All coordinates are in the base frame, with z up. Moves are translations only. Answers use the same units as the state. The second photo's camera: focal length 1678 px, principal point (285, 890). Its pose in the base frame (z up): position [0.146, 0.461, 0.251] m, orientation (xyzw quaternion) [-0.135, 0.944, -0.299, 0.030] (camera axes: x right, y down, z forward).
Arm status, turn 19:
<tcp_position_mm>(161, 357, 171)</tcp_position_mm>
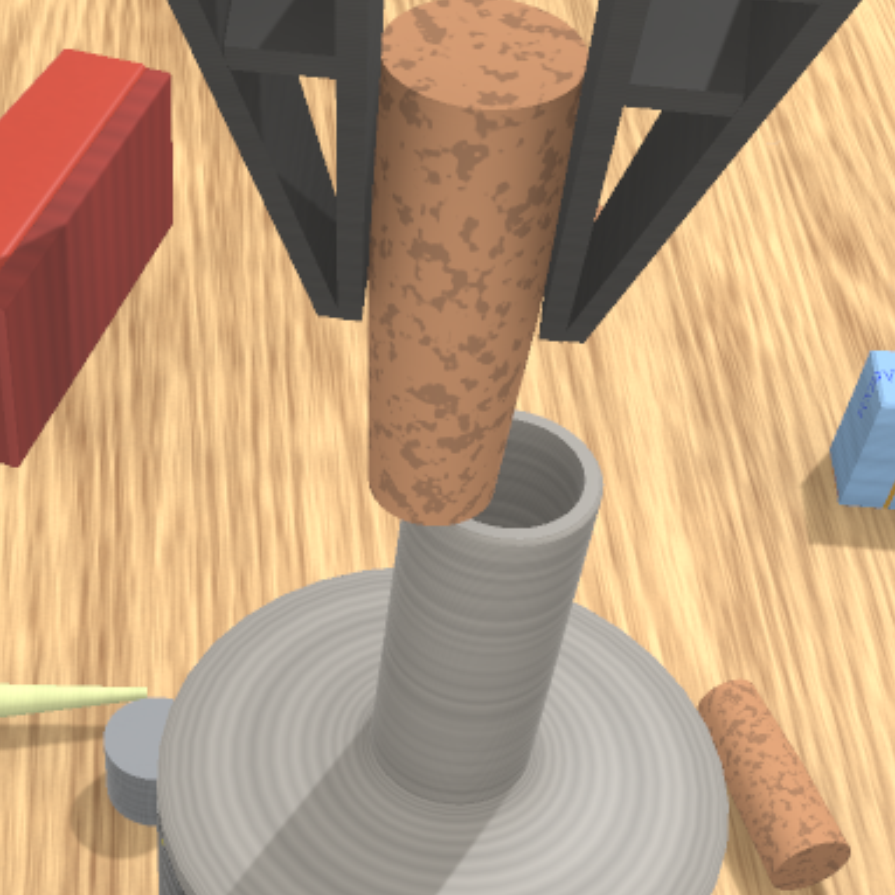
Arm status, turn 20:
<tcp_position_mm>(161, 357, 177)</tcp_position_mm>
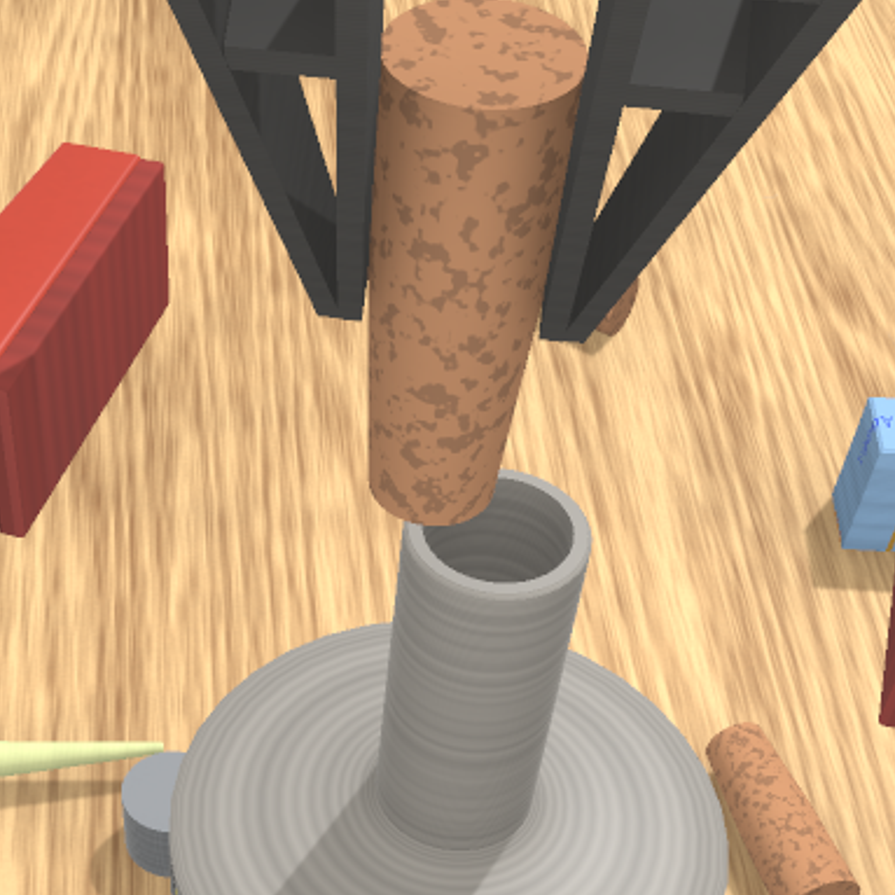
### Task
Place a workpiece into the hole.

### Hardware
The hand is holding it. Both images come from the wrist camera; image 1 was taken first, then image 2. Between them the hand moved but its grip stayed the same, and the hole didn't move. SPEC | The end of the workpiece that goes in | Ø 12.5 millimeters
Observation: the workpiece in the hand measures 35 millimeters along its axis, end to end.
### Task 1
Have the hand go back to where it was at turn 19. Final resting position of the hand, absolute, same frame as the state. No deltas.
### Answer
(161, 357, 171)
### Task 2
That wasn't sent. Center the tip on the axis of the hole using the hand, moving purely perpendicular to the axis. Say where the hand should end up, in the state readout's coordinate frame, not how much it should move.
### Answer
(156, 349, 177)
